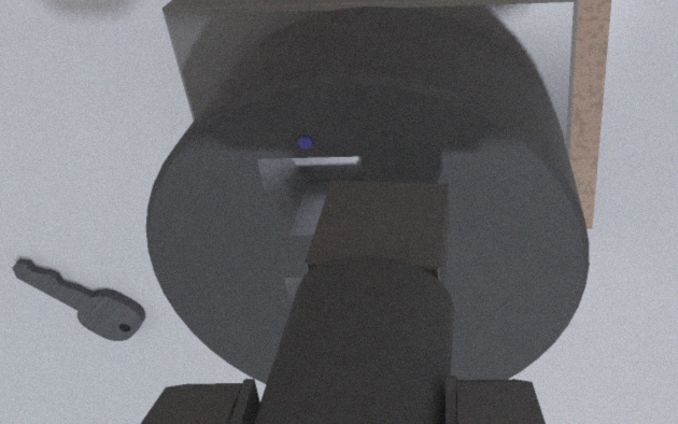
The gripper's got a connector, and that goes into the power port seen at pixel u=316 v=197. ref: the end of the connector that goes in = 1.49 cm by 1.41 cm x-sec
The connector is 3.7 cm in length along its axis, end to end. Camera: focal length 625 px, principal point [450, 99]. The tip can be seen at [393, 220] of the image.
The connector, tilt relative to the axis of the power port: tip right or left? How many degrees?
right, 1°
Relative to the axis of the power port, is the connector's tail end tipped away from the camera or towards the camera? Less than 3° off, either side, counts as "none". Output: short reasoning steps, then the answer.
If it were straight, the connector would be seen about 40° from end-on
It's seen about 47° from end-on
Its tail end leans 47 - 40 = 7° away from the camera, so its tip points towards the camera
So: away
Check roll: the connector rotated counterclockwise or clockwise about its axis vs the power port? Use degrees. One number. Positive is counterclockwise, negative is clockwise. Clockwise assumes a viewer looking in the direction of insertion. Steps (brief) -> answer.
Across its tip, its midline runs from [338, 218] to [449, 222]
Matched to the power port, that would run from [338, 219] to [449, 221]
So it's rolled about 2° clockwise
So: -2
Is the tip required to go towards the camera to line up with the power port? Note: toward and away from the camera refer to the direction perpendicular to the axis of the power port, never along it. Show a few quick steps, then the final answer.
Tip at [393, 220], power port at [316, 197]
Gap along the axis ≈ 9.4 mm
Pushed straight in, it lands at [400, 178]
Its miss has a component of 37.6 px towards the camera
Scale that way ≈ 5.41 px/mm
Offset = 37.6 / 5.41 = 7.0 mm
So: no
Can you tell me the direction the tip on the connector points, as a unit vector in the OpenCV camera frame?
[0.07, -0.57, 0.82]
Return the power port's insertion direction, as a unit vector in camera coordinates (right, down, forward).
[0.02, -0.48, 0.88]
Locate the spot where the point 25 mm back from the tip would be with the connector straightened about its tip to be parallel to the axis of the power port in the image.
[367, 386]
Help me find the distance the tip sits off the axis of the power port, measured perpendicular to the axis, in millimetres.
13.2 mm
